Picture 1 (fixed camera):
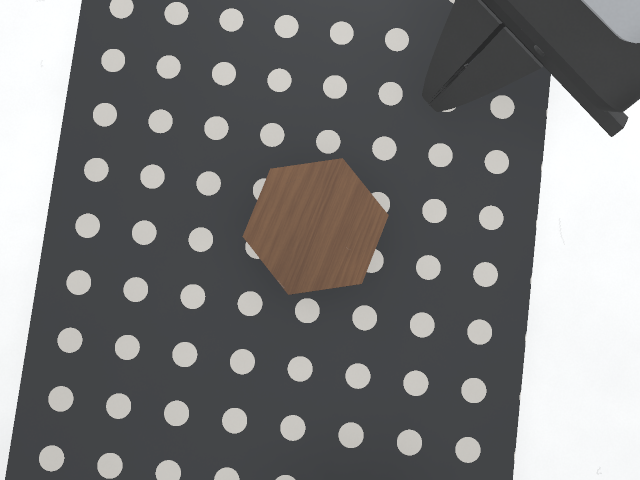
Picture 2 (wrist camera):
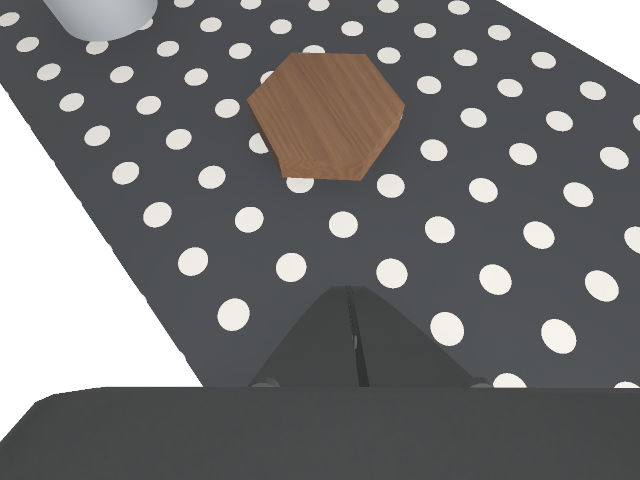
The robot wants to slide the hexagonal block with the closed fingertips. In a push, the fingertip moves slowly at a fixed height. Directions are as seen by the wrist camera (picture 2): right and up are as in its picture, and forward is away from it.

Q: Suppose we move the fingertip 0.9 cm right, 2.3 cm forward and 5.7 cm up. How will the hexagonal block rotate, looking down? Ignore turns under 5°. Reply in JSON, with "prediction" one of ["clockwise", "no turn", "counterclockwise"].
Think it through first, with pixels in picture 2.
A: The push goes from [347, 291] to [366, 137].
In picture 2, it goes mostly up.
The center of mass is at [325, 114].
The push's line passes right of the center of mass.
Pushing up, right of the center of mass, turns it counterclockwise.
Answer: {"prediction": "counterclockwise"}
